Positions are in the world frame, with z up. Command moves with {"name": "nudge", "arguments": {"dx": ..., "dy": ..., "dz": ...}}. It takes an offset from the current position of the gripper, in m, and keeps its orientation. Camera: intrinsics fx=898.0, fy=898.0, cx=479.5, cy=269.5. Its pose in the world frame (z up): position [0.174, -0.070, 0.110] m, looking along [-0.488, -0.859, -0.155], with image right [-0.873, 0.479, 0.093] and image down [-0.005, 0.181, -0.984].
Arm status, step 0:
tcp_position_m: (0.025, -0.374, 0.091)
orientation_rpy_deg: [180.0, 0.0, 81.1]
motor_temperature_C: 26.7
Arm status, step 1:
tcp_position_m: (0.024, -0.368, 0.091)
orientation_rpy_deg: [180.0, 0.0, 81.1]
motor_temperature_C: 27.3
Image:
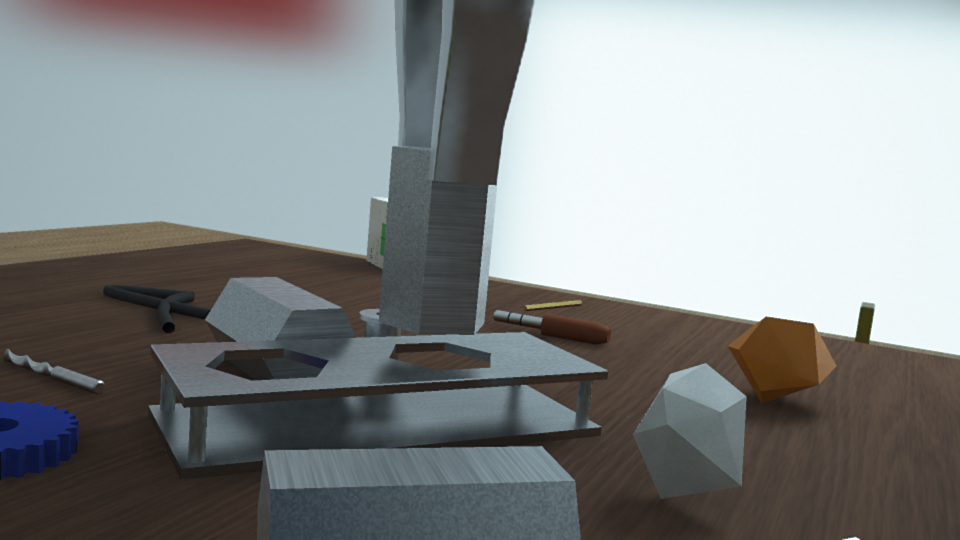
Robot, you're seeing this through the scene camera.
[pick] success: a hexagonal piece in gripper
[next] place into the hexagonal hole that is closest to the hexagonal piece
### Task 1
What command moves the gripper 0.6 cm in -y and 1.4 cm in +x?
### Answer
{"name": "nudge", "arguments": {"dx": 0.014, "dy": -0.006, "dz": 0.000}}
